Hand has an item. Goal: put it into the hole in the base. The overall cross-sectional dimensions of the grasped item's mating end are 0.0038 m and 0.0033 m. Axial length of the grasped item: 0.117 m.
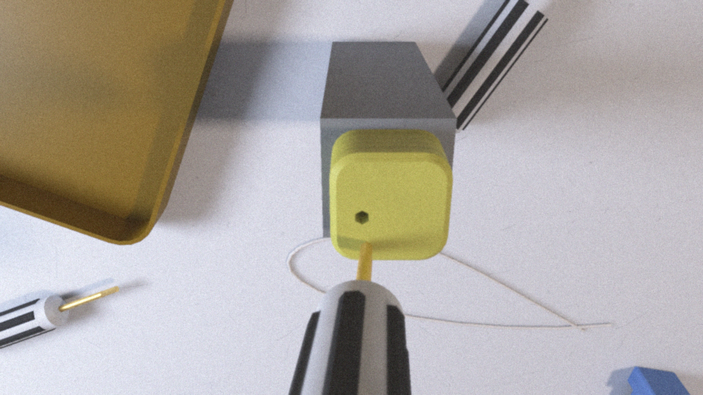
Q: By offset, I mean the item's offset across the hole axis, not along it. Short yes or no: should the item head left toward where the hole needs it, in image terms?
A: Yes
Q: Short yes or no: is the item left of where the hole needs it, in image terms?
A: No
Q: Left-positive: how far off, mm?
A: -0.9 mm
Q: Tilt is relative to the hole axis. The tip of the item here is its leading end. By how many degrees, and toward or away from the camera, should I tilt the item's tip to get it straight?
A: 10 degrees, toward the camera.
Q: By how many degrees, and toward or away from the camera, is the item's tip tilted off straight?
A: 10 degrees, away from the camera.
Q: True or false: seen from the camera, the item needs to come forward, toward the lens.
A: True
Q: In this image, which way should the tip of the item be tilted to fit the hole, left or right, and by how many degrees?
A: Left, 3 degrees
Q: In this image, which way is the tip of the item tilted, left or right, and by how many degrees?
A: Right, 3 degrees
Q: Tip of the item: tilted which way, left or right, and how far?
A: 3° to the right
